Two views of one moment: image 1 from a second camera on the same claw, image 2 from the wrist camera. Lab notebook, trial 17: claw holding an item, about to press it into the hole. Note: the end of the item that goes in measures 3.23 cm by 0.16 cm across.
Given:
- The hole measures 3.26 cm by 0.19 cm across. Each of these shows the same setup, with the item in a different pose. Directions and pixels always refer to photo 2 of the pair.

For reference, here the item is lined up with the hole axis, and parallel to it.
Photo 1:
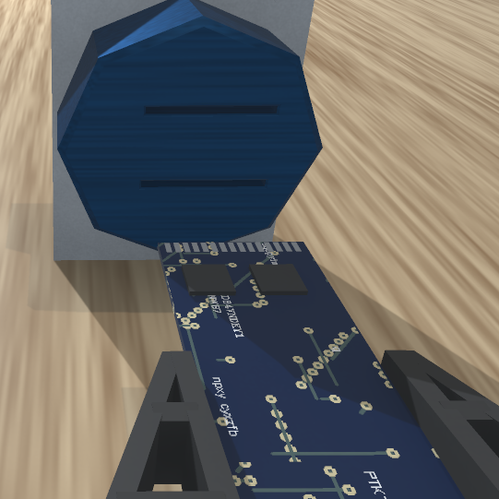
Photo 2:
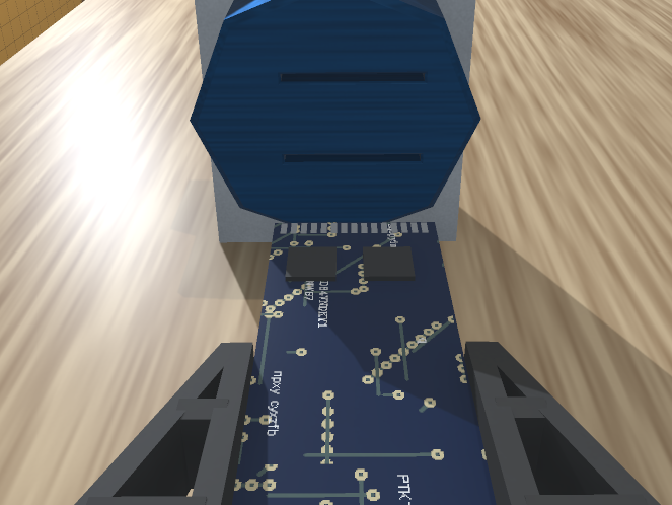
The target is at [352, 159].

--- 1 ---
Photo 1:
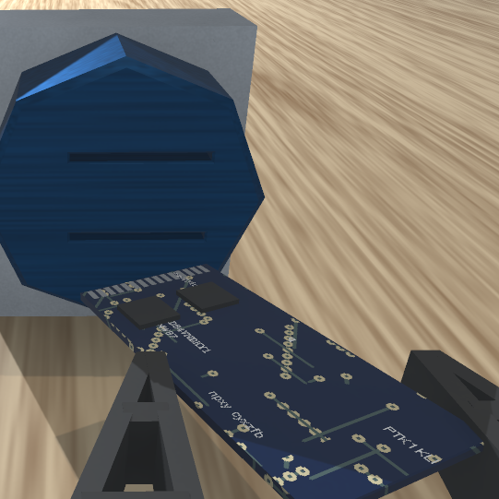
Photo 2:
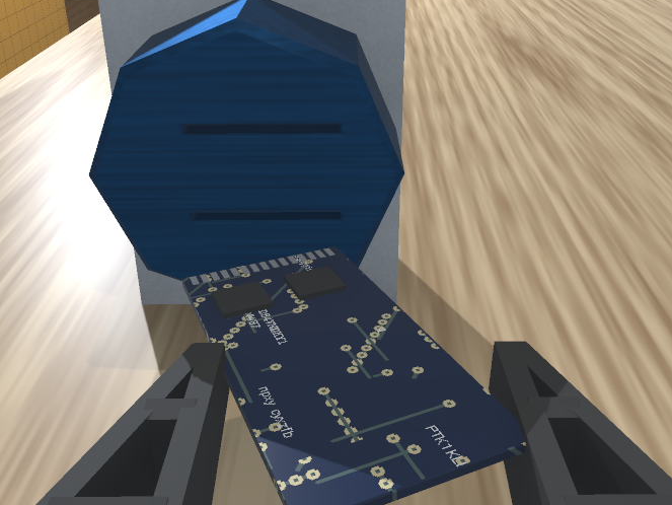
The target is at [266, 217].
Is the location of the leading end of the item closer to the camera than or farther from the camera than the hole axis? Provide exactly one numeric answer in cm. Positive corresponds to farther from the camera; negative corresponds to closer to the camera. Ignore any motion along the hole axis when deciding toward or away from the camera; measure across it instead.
0.29
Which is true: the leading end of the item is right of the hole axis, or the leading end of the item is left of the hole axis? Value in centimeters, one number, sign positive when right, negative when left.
0.10
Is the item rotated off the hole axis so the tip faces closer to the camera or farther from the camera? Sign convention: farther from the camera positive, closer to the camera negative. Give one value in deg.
13
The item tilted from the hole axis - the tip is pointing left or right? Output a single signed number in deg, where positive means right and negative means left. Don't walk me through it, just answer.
-21
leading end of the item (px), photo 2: [262, 264]
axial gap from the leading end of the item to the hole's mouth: 1.42 cm

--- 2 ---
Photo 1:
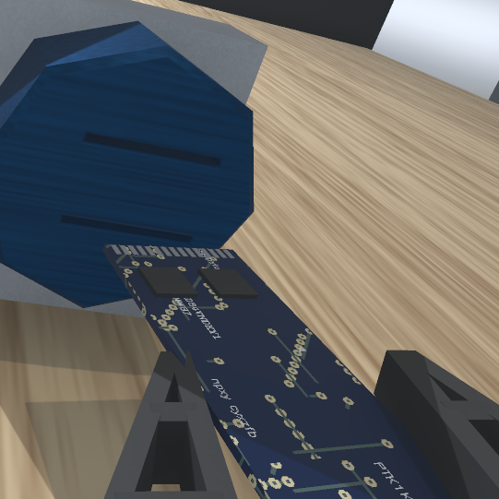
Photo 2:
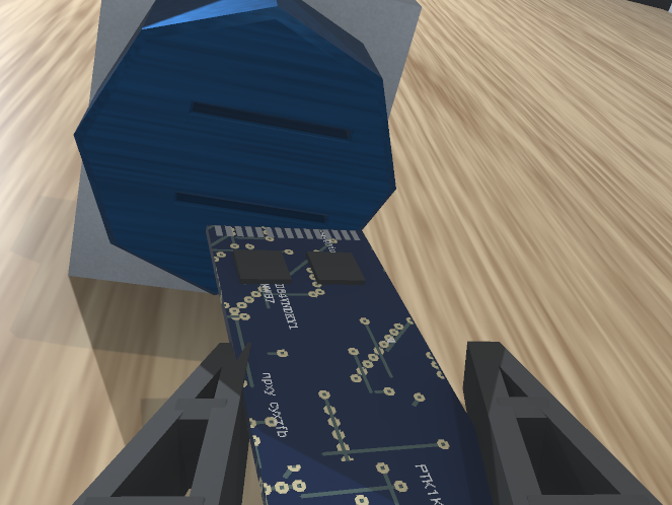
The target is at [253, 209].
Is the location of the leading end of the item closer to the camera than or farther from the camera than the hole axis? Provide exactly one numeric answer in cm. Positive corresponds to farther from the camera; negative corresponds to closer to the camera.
-0.10
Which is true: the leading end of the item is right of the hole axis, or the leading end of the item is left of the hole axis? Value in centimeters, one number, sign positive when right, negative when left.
0.66
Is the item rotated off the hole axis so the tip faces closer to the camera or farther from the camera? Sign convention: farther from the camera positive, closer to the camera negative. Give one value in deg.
-2
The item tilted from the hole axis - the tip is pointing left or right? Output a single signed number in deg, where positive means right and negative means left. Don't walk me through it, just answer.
-9
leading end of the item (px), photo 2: [286, 230]
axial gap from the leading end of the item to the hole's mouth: 1.12 cm

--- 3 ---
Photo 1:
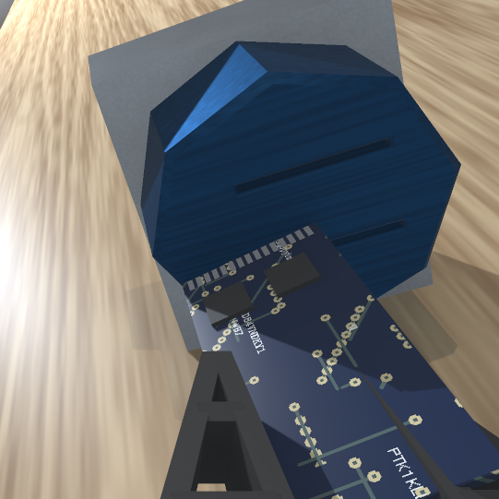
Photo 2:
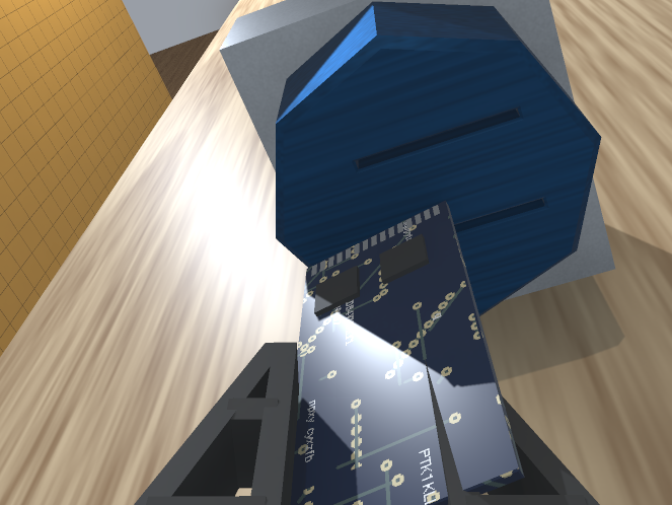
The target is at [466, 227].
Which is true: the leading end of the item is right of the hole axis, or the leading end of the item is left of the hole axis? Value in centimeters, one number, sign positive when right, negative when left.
-1.84
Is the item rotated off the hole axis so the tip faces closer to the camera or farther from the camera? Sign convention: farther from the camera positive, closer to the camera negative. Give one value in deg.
3
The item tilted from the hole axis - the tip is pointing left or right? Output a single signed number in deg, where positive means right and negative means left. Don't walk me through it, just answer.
0
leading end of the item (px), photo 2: [376, 237]
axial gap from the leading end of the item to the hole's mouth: 0.09 cm

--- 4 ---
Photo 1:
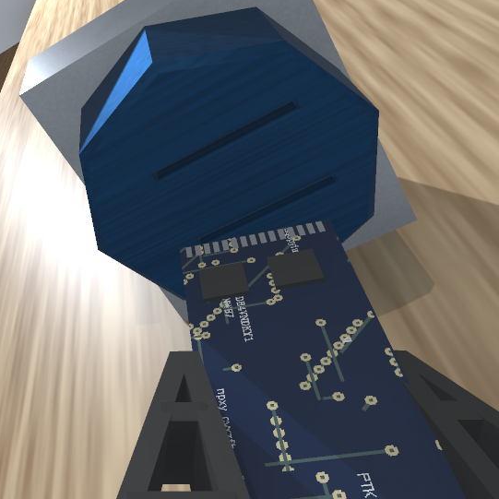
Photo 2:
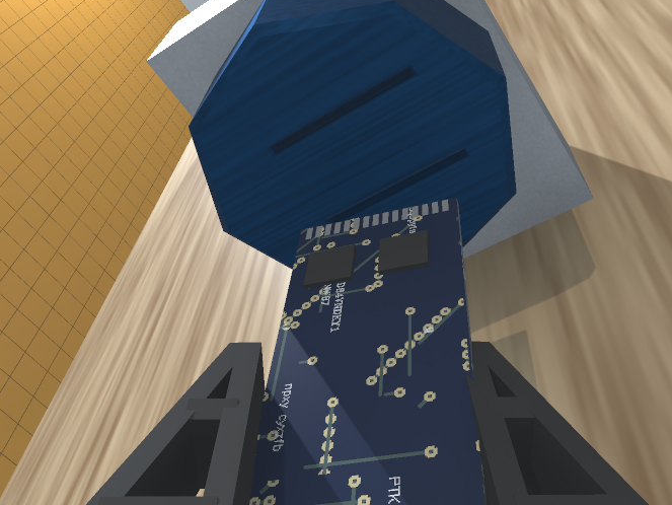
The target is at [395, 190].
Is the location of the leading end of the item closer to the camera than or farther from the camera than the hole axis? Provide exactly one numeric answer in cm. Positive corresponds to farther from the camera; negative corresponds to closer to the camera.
0.27
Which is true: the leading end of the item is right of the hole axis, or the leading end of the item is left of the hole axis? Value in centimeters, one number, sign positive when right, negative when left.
-0.36
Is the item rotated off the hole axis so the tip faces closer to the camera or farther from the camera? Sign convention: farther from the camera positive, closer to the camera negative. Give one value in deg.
-1
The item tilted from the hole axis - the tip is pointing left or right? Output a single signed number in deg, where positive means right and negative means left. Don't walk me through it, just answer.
2
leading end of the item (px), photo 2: [378, 216]
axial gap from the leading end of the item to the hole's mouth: 0.54 cm
